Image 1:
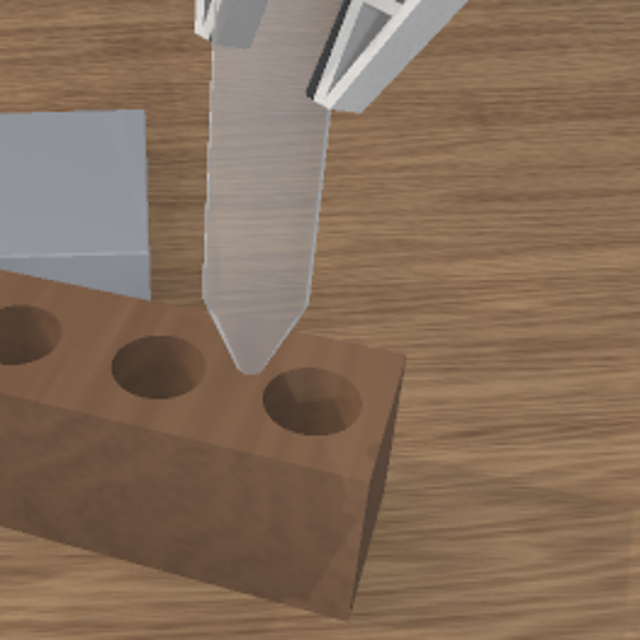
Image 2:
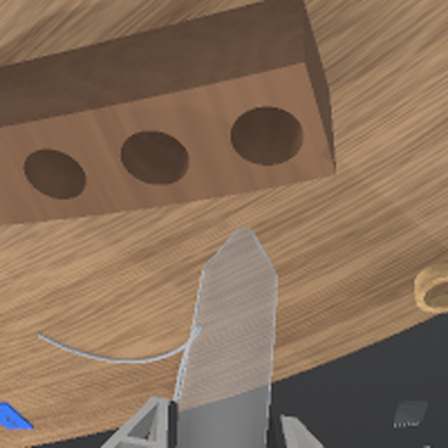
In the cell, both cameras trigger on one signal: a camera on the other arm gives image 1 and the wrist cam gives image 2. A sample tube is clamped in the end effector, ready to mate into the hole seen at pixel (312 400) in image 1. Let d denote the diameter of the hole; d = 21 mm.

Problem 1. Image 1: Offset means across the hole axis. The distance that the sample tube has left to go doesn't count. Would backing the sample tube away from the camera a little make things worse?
No

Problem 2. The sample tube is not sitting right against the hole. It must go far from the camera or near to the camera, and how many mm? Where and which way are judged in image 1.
Far from the camera, by 13.7 mm.

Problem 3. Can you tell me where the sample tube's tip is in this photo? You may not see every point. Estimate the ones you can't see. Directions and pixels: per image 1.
(250, 366)

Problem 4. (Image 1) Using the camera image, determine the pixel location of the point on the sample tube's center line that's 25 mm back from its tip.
(258, 261)

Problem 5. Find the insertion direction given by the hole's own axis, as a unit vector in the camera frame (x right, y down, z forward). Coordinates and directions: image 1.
[0.02, 0.75, 0.66]

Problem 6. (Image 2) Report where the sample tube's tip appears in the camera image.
(244, 233)

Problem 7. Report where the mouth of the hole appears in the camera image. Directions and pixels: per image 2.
(267, 137)

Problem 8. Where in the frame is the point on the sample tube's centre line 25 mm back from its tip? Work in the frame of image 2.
(236, 300)

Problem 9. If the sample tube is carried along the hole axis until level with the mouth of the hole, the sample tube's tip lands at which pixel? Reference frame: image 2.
(249, 184)

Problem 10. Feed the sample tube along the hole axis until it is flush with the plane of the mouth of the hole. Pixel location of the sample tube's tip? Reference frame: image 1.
(246, 441)

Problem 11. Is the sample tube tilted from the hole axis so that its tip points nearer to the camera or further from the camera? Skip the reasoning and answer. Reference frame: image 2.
further
